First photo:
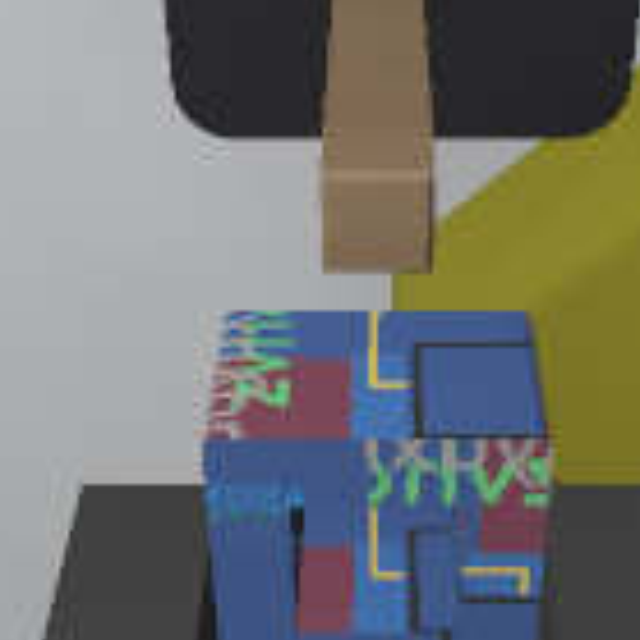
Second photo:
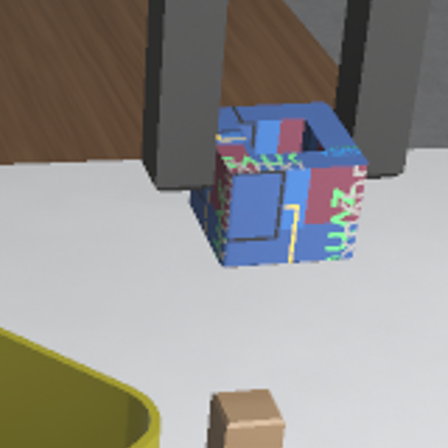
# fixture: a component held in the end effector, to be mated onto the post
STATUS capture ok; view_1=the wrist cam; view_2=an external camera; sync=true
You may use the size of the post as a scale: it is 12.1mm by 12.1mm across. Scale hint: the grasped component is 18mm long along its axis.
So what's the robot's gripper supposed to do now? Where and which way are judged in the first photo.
It's lined up and straight, so slide it straight on.
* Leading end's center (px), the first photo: [378, 433]
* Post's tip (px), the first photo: [377, 226]
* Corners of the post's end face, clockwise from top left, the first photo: [327, 181], [428, 181], [426, 269], [329, 269]
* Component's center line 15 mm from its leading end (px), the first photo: [377, 546]
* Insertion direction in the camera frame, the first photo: [0.00, -0.59, 0.80]
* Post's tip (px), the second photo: [248, 405]
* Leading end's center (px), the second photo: [269, 230]
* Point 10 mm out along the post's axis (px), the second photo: [253, 362]
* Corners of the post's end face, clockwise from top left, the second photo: [216, 392], [266, 388], [281, 418], [229, 422]
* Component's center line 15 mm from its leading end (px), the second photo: [278, 152]
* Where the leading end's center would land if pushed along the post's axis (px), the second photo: [248, 405]
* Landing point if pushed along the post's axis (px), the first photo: [377, 225]

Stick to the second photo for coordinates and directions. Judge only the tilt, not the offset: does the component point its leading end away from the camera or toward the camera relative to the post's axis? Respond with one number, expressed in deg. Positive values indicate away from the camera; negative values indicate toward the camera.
0
